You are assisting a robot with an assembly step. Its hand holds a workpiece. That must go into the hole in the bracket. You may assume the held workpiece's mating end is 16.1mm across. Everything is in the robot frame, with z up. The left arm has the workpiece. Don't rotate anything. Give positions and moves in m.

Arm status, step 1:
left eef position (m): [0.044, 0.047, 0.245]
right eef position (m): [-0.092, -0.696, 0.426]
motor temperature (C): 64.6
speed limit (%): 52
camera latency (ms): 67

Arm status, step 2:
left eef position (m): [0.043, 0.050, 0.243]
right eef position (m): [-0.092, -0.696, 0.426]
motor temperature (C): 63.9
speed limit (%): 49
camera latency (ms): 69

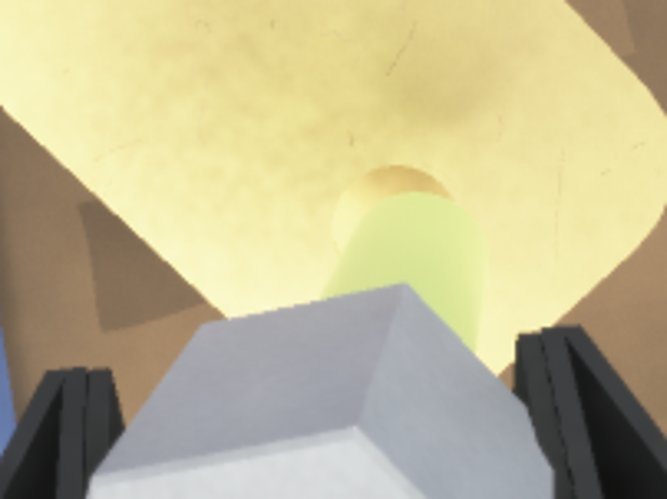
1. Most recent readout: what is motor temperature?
63.9 C
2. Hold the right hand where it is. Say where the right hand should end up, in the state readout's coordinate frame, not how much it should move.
[-0.092, -0.696, 0.426]
